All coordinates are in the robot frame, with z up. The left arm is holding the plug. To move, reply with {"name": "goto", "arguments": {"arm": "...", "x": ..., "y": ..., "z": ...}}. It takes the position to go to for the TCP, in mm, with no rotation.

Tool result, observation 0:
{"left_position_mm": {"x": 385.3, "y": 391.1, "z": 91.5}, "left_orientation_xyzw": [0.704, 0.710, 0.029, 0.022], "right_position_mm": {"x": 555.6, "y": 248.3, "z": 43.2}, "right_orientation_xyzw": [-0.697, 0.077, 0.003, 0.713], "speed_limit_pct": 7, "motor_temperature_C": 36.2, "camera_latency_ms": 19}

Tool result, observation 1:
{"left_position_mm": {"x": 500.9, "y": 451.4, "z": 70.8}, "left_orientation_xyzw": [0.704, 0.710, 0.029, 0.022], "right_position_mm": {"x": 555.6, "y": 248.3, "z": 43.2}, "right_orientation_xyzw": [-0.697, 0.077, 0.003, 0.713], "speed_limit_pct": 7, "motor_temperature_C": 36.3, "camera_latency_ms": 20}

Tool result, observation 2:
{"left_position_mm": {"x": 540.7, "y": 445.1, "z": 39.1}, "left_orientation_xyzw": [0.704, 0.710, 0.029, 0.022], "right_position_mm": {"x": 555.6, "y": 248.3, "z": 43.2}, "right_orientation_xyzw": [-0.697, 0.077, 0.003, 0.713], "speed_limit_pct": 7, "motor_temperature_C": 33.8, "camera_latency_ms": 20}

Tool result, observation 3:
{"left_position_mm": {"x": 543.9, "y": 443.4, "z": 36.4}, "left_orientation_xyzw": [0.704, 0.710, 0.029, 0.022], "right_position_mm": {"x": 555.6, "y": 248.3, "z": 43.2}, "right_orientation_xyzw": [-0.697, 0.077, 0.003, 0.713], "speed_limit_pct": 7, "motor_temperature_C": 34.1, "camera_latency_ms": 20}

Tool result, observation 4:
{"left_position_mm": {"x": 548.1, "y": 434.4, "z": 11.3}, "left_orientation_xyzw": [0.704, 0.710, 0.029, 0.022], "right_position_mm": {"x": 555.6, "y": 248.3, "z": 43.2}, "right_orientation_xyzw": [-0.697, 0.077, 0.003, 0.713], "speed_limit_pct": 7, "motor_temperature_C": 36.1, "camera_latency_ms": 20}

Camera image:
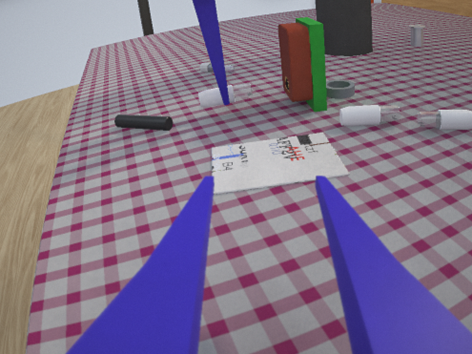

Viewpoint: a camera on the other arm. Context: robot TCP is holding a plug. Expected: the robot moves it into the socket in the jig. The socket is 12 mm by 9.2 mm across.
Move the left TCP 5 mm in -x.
{"name": "goto", "arguments": {"arm": "left", "x": 543.1, "y": 434.4, "z": 11.3}}

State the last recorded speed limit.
7%
